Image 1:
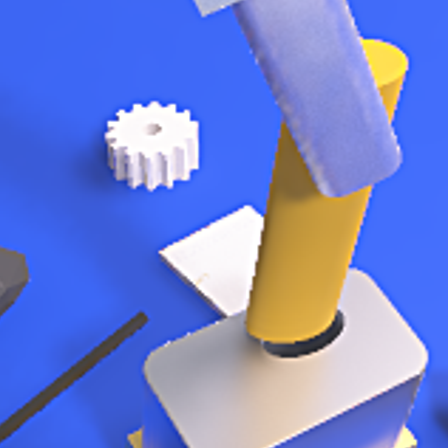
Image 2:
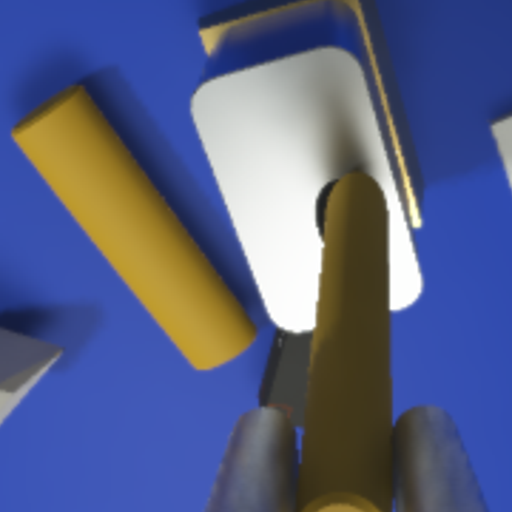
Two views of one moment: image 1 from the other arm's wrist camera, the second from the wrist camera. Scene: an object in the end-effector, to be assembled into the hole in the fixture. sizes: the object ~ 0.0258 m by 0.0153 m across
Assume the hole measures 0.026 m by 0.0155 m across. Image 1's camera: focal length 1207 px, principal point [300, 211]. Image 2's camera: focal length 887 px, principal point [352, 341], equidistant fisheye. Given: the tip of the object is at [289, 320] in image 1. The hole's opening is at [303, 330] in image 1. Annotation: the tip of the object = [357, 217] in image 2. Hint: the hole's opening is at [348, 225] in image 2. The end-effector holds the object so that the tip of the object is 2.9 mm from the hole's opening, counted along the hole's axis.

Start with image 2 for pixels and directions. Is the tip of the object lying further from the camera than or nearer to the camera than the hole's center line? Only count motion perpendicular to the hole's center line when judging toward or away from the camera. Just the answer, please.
Nearer
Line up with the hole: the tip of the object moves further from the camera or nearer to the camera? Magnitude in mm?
Further, 3.7 mm
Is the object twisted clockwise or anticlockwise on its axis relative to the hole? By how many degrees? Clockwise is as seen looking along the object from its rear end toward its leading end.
Clockwise, 15°
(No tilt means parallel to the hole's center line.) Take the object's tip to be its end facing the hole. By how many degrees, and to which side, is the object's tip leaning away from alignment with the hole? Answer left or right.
3 degrees, right
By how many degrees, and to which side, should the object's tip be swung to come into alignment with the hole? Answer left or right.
3 degrees, left
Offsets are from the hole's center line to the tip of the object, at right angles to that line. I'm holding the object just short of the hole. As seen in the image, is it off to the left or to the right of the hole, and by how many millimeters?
To the right, 2.4 mm
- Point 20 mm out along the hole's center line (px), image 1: [311, 288]
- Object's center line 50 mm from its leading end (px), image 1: [315, 211]
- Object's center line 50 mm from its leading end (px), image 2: [352, 343]
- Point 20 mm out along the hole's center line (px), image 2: [349, 268]
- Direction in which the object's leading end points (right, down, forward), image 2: [0.03, -0.60, 0.80]
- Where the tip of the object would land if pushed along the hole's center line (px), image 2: [357, 211]
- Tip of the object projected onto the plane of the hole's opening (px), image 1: [288, 326]
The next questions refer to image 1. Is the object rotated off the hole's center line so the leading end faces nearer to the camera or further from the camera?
Further
